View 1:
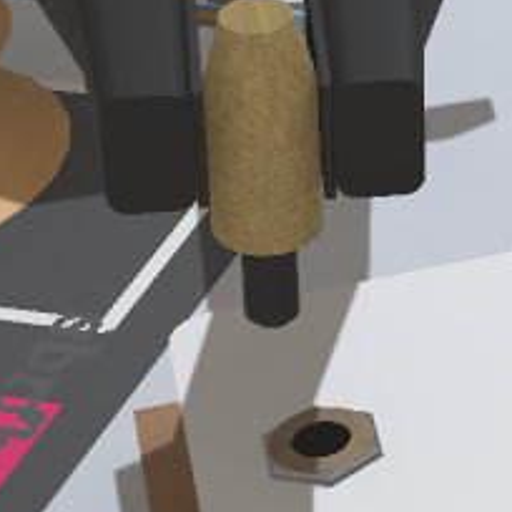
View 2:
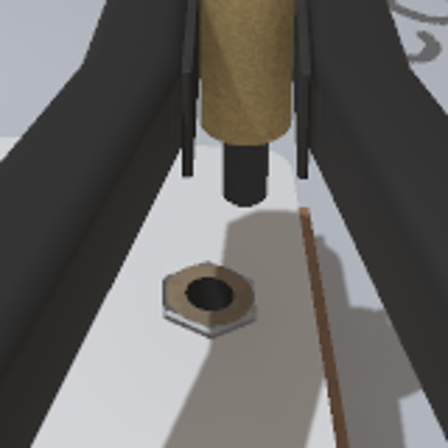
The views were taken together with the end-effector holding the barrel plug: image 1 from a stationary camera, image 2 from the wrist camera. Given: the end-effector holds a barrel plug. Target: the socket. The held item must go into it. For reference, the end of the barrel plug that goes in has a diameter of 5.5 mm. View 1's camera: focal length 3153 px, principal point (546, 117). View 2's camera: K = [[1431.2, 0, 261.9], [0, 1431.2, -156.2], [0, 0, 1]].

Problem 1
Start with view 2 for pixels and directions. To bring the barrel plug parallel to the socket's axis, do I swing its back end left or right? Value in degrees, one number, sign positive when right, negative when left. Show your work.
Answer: Lower end at (244, 197)
20 mm back along its center line: (246, 52)
If it were straight, that would be at (263, 56)
The difference has a component of 17.2 px left
At about 8.71 px/mm, that's 17.2 / 8.71 = 2.0 mm
Its back end leans asin(2.0 / 20) = 6° that way, so its lower end points right
So: 6
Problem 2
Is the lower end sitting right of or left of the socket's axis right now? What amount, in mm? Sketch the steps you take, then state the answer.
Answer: Lower end at (244, 197), socket at (209, 294)
Gap along the axis ≈ 15.4 mm
Pushed straight in, it lands at (231, 297)
Its miss has a component of 22.2 px right
Scale that way ≈ 8.02 px/mm
Offset = 22.2 / 8.02 = 2.8 mm
So: Right, 2.8 mm
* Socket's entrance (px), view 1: (321, 439)
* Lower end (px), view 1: (272, 316)
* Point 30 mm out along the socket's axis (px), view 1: (279, 188)
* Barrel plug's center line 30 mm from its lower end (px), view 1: (258, 54)
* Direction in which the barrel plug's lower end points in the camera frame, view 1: [0.00, 0.85, 0.53]
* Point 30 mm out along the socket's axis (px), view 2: (234, 92)
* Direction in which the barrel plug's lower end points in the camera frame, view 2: [-0.02, 0.93, 0.37]
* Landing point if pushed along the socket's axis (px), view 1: (294, 442)
